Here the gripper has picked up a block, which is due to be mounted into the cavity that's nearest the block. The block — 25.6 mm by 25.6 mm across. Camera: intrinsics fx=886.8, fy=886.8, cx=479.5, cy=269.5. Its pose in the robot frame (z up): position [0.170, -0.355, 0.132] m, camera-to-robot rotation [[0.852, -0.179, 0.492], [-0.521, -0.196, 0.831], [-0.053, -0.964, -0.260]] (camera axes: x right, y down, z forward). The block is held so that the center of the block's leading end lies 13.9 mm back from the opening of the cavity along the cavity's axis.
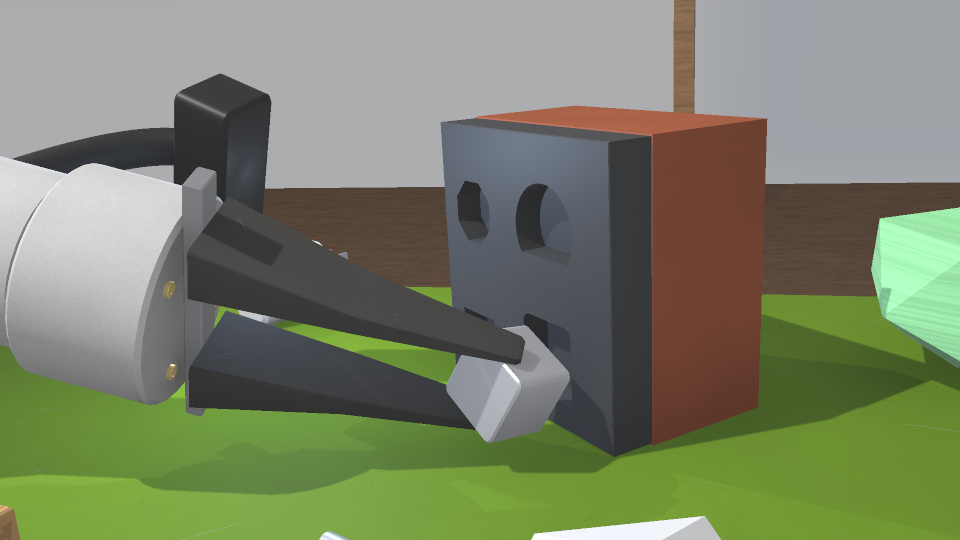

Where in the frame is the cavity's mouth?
(547, 358)
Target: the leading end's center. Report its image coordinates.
(532, 378)
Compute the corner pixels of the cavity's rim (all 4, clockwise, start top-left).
(523, 311), (570, 330), (572, 407), (526, 383)
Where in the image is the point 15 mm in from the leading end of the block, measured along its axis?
(498, 384)
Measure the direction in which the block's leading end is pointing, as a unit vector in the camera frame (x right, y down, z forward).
[0.74, -0.05, 0.67]
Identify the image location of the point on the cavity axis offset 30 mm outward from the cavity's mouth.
(471, 379)
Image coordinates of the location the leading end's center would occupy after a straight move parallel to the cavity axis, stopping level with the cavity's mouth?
(567, 367)
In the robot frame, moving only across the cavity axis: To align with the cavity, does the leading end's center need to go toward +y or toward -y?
+y
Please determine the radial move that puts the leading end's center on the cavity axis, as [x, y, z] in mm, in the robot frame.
[0.0, 11.3, 0.0]
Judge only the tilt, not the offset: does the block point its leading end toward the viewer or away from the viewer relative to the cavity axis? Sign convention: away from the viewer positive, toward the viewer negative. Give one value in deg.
+14
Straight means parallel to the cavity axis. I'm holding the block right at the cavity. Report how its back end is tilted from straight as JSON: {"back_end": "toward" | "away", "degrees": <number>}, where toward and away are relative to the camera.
{"back_end": "toward", "degrees": 14}
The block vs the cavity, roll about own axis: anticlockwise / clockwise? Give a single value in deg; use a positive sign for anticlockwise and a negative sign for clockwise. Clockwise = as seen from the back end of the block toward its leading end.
-27
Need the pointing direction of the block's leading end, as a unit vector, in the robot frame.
[0.97, 0.18, -0.17]
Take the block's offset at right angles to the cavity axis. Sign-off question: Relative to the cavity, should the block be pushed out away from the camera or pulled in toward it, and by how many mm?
Out away from the camera, 10.2 mm
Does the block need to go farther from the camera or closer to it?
Farther from the camera, by 10.2 mm.
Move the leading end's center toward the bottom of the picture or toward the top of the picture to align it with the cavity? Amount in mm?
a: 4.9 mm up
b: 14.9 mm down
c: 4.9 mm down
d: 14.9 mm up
a
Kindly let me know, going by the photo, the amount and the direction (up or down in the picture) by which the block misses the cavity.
Down, 4.9 mm
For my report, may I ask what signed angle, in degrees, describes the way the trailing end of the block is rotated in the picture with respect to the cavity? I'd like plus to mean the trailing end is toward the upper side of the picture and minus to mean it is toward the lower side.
+4°
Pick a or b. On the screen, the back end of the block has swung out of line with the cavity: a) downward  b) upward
b
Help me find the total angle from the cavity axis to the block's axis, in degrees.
14°
